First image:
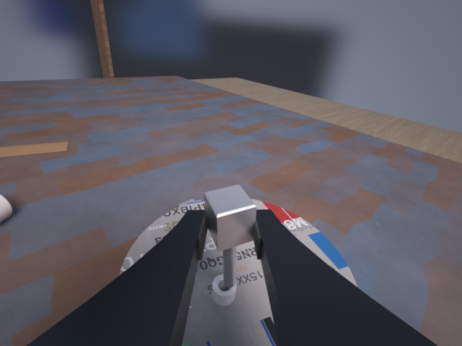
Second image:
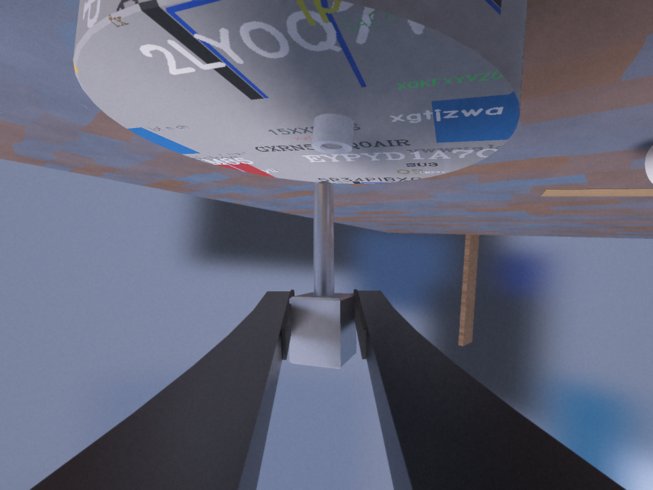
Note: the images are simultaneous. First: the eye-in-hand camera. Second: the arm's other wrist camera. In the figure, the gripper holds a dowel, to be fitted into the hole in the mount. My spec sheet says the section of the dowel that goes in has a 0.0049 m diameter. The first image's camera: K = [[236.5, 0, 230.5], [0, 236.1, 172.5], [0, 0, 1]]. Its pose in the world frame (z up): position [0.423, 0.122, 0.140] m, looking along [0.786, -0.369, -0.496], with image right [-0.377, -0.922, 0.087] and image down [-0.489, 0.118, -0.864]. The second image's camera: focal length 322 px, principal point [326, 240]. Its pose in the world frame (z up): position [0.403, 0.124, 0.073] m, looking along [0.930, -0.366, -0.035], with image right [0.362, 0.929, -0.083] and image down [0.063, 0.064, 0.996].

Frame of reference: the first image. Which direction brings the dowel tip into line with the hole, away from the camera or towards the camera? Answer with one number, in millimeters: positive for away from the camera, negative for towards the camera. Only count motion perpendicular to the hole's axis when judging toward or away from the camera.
+6.6

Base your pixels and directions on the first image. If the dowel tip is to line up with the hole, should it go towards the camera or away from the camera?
away

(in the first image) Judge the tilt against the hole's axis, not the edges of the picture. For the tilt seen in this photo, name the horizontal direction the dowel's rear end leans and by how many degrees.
Left, 5°

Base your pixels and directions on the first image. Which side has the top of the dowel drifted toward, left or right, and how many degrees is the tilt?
Left, 5°

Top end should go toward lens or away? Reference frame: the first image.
away

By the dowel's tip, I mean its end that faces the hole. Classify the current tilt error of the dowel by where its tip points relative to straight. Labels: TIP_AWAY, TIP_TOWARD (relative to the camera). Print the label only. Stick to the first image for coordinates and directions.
TIP_AWAY
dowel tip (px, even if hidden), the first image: [229, 282]
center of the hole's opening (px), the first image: [224, 284]
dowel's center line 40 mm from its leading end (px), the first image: [229, 202]
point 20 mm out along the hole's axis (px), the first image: [228, 252]
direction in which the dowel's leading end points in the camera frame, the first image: [0.00, 0.85, 0.53]
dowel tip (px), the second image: [323, 183]
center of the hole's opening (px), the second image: [331, 147]
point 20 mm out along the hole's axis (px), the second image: [325, 222]
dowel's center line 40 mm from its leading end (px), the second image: [324, 351]
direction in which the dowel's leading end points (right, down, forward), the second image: [-0.01, -1.00, 0.07]
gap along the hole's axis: 11.1 mm
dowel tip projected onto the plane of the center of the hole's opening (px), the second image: [327, 138]
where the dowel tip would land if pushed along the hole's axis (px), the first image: [227, 299]

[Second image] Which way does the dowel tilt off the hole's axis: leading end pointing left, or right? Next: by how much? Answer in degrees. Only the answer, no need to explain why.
left, 5°

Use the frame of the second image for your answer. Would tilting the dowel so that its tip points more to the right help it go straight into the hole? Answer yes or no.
yes
